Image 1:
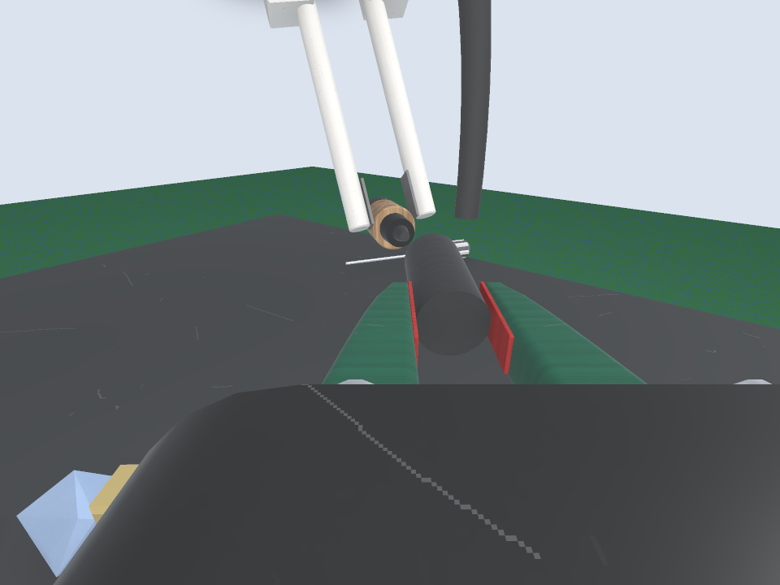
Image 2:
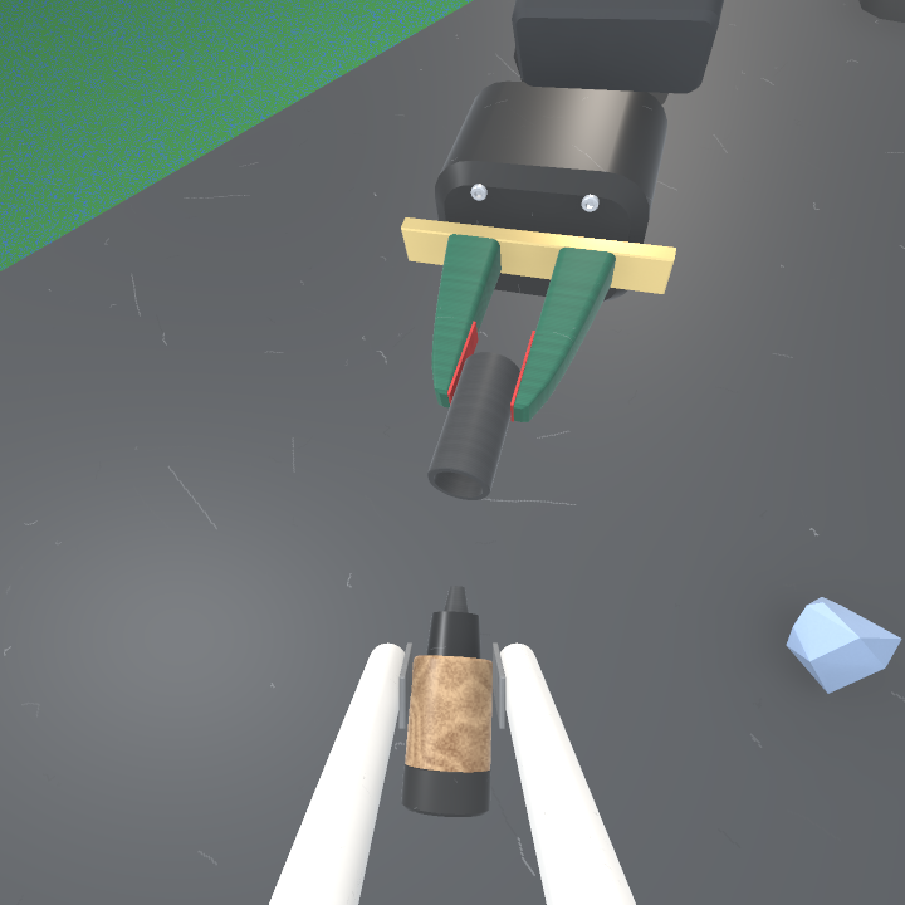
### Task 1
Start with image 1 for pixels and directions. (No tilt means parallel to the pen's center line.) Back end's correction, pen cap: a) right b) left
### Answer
a
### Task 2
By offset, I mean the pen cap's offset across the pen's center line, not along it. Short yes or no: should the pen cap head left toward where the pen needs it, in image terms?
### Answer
Yes
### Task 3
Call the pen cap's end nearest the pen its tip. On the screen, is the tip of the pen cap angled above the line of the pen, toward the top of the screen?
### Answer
Yes
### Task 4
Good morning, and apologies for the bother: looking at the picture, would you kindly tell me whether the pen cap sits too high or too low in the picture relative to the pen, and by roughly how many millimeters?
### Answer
Too low, by 1.5 mm
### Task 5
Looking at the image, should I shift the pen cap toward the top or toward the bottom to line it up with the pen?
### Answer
Shift it toward the top of the image.
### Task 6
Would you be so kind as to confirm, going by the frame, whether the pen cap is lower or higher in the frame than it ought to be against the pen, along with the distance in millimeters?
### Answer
Lower, 1.5 mm
